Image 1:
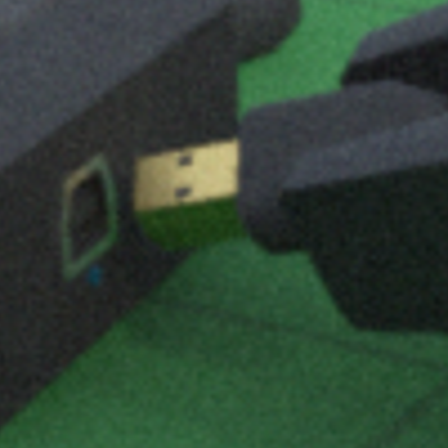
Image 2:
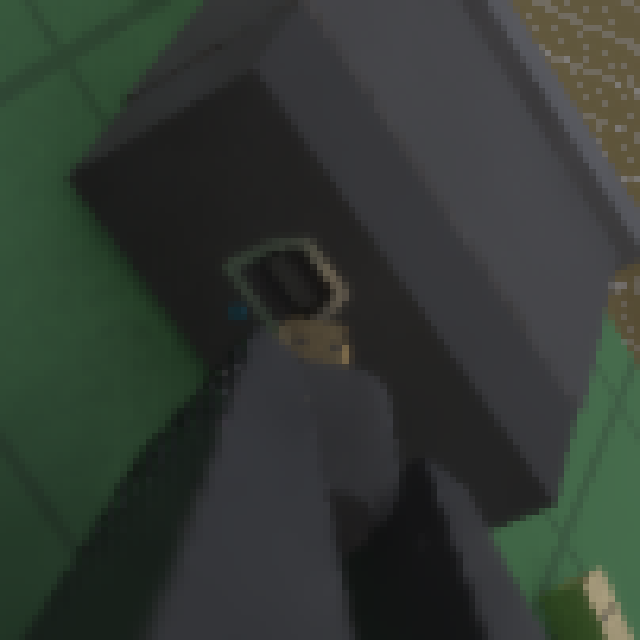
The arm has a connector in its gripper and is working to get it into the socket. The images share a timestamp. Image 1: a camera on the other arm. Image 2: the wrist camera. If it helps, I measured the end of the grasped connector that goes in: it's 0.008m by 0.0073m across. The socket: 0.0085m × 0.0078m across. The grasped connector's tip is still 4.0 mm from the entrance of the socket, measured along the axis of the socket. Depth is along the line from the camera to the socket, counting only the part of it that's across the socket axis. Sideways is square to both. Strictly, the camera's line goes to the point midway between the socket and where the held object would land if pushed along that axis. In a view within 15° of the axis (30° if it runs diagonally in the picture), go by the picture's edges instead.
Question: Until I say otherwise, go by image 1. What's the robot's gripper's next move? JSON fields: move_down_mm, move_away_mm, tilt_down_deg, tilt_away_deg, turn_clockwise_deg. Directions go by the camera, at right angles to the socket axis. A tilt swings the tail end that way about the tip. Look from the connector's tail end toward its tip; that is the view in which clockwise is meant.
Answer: {"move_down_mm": 2.1, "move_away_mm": -5.5, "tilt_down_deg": 16, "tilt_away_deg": 2, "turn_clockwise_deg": 43}
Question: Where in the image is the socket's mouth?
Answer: (87, 213)
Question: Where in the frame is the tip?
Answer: (150, 200)
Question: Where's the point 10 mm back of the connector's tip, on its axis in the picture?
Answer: (240, 185)
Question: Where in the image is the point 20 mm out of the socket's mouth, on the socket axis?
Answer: (273, 240)
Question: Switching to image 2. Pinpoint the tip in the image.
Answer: (308, 350)
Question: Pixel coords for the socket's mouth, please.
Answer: (289, 285)
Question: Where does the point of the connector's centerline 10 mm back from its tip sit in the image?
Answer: (311, 396)
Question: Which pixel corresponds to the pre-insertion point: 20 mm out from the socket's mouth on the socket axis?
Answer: (236, 386)
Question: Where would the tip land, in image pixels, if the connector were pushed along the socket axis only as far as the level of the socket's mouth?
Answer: (317, 331)
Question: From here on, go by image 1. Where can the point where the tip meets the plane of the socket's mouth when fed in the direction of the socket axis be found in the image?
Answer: (115, 196)
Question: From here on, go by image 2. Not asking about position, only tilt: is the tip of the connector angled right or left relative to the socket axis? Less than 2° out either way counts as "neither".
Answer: Left
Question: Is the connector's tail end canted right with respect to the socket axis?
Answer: Yes
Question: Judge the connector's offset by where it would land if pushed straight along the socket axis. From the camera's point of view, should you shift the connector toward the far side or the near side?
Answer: The near side
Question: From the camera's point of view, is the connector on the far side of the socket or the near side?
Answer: The far side
